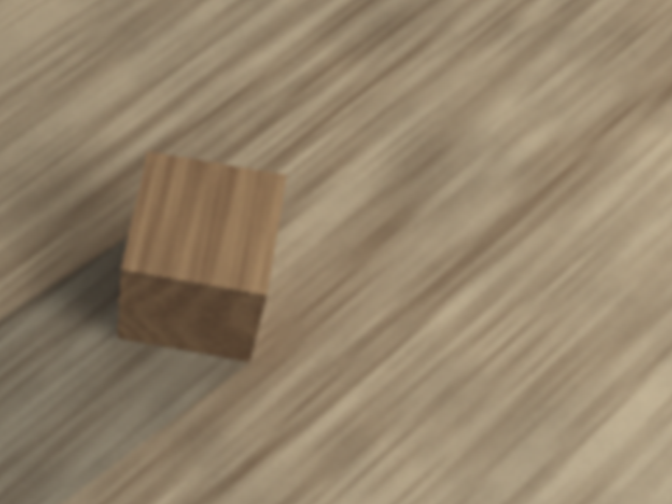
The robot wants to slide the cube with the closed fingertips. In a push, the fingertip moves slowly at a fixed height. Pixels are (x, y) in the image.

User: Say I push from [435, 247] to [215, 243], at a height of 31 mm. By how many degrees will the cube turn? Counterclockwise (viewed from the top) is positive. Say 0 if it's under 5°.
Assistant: 0
